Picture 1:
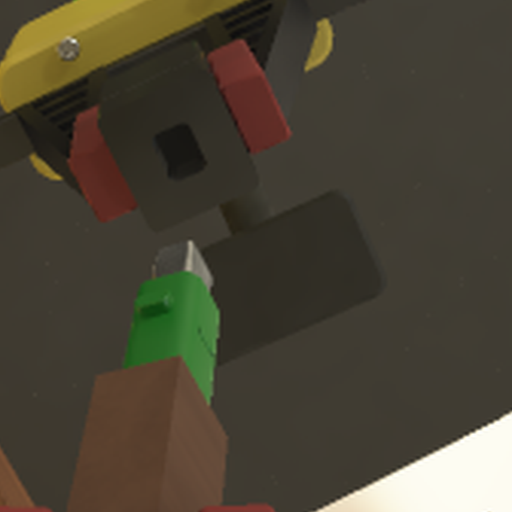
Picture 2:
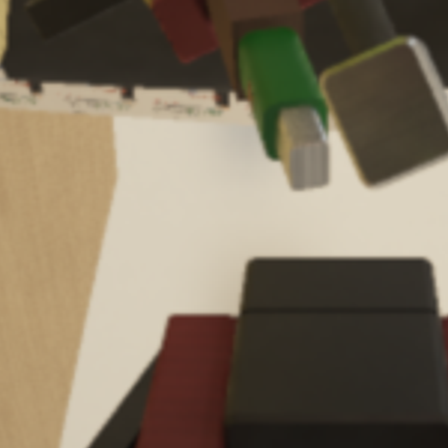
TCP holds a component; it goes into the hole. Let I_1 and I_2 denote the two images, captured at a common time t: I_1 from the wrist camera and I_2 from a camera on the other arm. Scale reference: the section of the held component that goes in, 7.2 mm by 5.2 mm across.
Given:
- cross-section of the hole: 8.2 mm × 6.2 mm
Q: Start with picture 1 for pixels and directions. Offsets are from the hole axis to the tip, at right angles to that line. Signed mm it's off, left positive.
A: 1.7 mm
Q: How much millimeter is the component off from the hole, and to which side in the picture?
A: 1.7 mm to the left
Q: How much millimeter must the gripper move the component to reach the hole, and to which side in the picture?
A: 1.7 mm to the right
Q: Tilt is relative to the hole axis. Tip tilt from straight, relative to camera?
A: 15° toward the camera.
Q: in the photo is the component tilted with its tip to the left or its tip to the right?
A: right
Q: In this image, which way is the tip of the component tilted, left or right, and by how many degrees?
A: Right, 11 degrees
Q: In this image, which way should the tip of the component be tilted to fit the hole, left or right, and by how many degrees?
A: Left, 11 degrees
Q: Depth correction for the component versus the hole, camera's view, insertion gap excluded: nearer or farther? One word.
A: nearer
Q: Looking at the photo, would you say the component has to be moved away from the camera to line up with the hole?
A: No
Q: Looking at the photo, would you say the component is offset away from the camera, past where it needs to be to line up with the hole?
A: Yes
